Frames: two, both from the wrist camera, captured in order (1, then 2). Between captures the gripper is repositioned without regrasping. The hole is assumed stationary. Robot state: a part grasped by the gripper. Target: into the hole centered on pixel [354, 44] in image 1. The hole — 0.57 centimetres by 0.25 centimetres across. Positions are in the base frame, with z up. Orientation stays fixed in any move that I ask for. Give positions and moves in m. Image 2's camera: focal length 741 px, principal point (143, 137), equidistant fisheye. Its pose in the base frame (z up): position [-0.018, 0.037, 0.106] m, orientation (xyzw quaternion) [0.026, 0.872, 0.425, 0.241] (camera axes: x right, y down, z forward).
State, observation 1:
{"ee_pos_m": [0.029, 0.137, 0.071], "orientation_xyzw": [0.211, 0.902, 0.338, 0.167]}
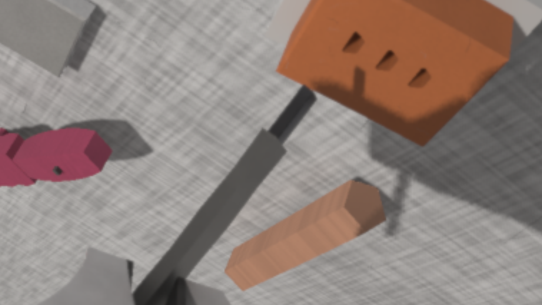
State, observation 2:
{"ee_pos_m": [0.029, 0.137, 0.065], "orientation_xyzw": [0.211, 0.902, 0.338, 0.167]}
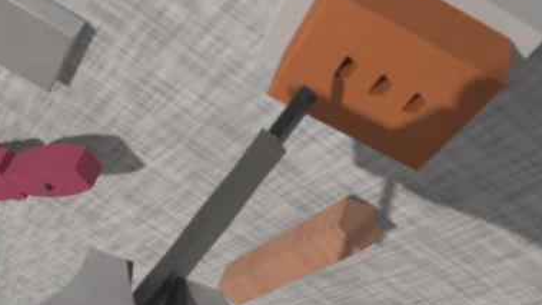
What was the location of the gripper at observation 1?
[0.029, 0.137, 0.071]

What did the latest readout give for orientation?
[0.211, 0.902, 0.338, 0.167]
